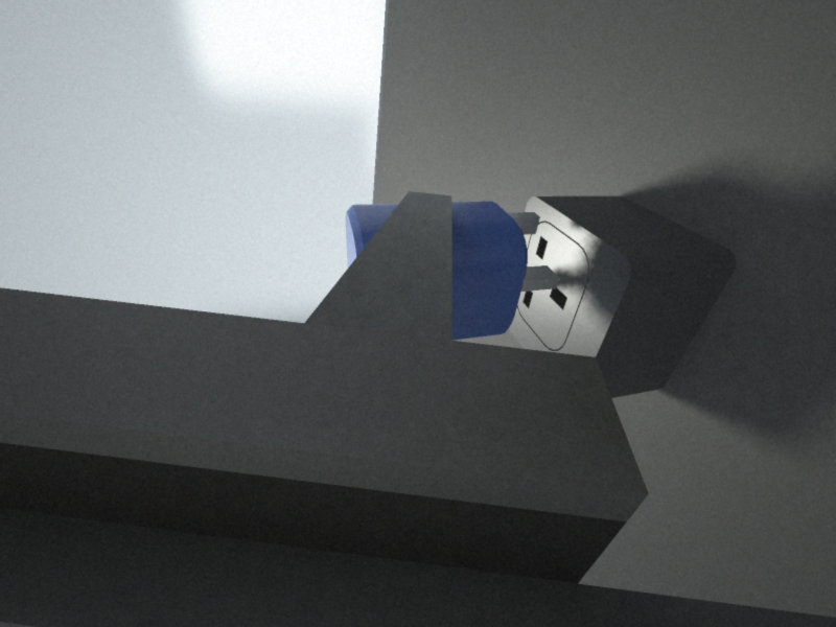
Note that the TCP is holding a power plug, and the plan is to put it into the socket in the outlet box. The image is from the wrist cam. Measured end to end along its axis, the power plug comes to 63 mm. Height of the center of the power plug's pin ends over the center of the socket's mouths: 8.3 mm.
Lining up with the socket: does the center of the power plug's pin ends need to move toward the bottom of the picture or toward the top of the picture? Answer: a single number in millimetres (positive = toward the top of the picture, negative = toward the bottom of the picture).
-7.6

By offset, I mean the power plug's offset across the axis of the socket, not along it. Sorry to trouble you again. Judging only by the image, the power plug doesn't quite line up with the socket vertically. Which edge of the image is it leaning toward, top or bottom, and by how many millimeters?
Top, 7.6 mm

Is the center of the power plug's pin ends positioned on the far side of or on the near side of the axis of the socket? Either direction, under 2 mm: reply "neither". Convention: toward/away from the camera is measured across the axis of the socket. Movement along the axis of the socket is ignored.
Near side

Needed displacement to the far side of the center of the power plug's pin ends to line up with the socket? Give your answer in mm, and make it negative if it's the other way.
9.8

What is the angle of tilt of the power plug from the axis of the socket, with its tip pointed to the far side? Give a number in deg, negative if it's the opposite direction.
-2
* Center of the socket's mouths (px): [547, 286]
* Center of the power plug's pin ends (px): [541, 265]
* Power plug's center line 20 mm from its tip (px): [487, 269]
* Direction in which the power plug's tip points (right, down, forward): [0.96, -0.10, 0.26]
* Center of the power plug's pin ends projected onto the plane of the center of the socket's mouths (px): [562, 263]
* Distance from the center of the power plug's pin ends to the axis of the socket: 12.4 mm
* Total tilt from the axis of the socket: 2 degrees
